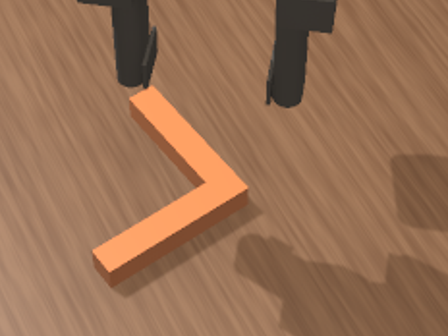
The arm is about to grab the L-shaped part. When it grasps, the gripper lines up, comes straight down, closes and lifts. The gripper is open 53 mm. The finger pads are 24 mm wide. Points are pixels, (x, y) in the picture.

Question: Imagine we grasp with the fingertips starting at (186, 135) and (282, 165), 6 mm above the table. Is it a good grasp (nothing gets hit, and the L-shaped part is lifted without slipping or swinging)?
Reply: No
